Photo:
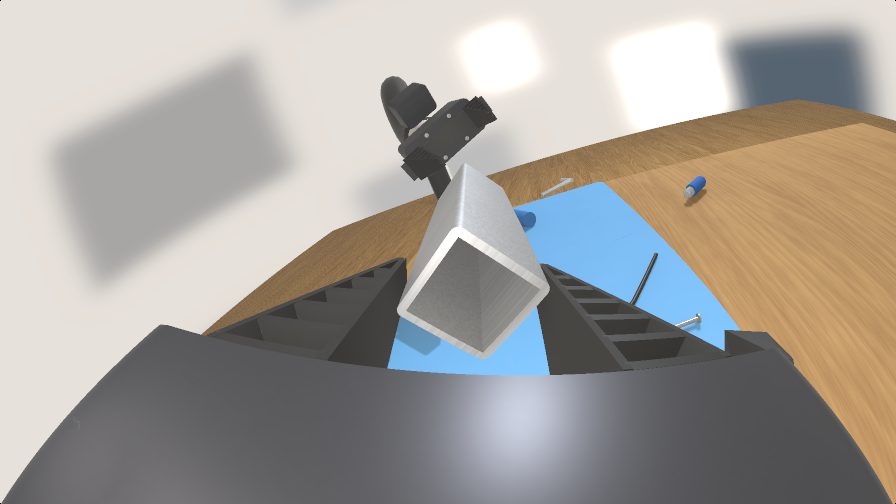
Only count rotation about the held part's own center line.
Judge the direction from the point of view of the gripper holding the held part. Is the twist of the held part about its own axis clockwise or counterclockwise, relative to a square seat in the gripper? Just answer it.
clockwise
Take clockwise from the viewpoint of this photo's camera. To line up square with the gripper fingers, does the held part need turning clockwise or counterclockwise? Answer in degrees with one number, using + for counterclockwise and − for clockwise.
31.7
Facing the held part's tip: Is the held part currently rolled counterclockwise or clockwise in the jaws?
counterclockwise
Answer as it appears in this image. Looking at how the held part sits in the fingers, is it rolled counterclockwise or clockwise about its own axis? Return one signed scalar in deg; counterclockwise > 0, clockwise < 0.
-31.7
